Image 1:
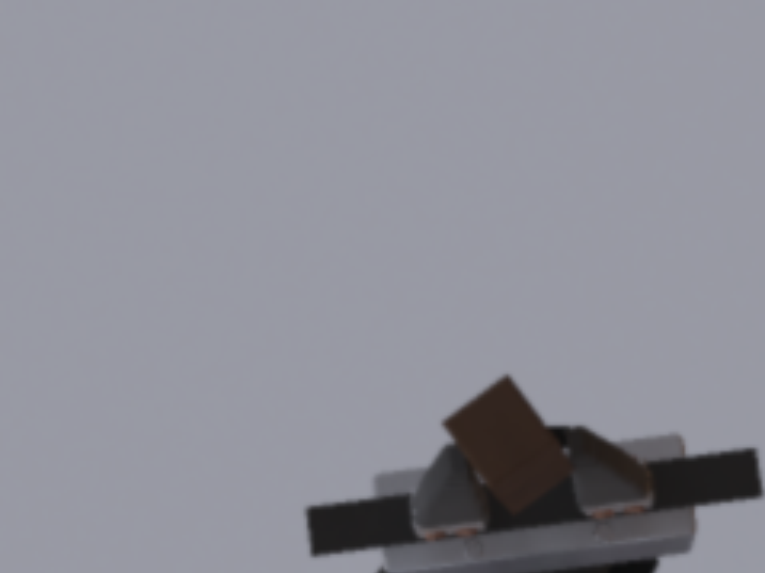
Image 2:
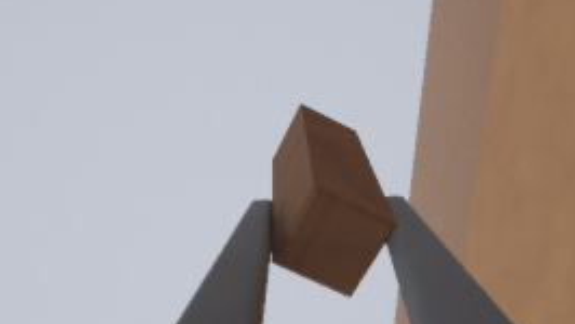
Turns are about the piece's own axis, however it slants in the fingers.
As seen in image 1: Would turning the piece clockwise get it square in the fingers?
Yes

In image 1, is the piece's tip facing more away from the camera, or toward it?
Toward
